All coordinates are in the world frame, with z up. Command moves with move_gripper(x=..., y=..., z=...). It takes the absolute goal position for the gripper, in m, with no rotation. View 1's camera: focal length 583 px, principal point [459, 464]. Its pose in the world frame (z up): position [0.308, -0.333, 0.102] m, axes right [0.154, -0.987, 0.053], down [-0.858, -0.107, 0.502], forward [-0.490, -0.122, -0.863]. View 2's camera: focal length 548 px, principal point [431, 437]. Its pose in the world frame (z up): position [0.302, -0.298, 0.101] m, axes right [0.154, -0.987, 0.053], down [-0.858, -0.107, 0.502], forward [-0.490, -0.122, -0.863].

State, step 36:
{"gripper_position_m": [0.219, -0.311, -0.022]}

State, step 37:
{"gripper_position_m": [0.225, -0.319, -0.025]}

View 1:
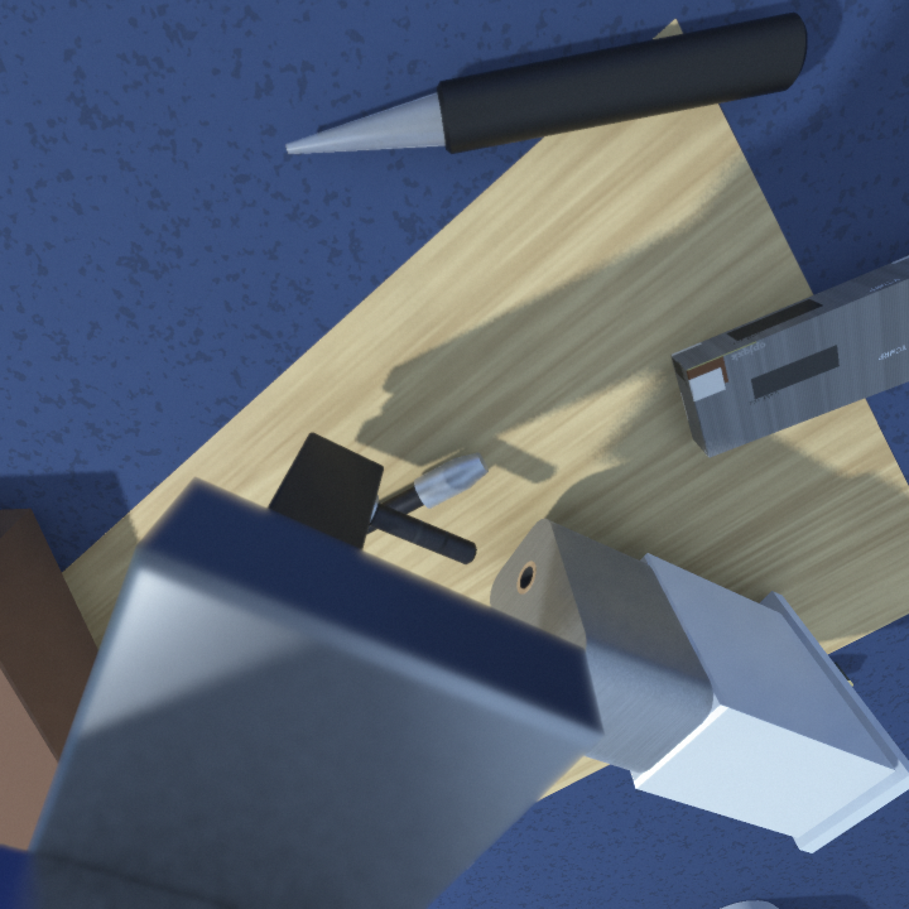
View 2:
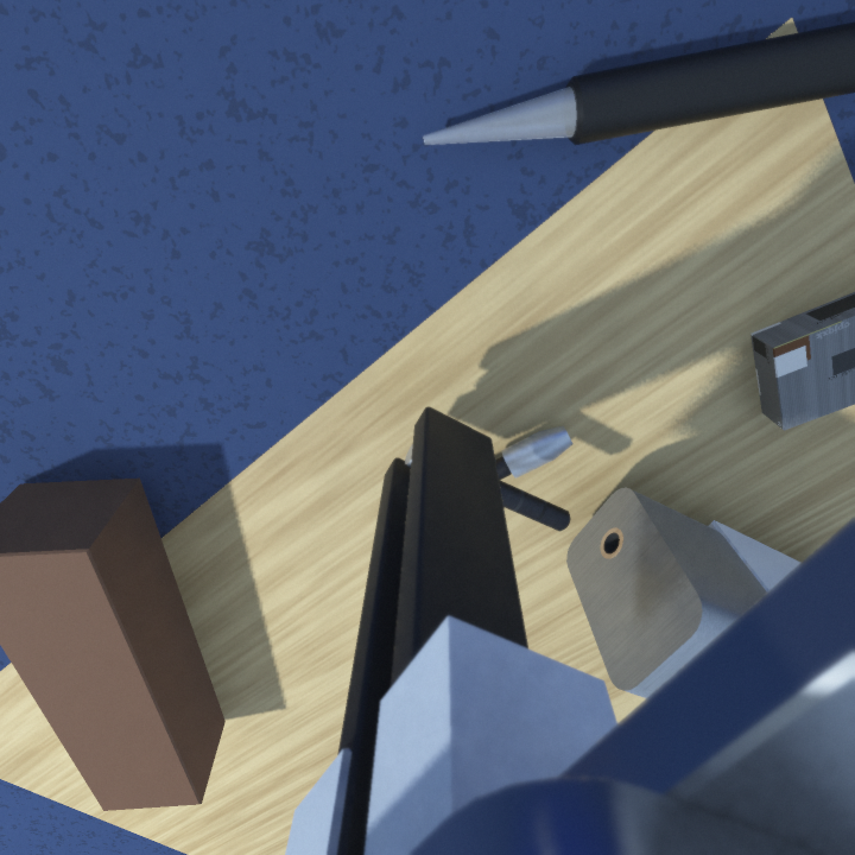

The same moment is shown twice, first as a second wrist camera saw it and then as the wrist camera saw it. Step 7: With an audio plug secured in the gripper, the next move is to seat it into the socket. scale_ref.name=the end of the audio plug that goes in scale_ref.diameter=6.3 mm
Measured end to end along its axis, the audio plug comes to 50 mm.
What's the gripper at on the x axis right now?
0.225
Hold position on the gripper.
move_gripper(x=0.225, y=-0.319, z=-0.025)
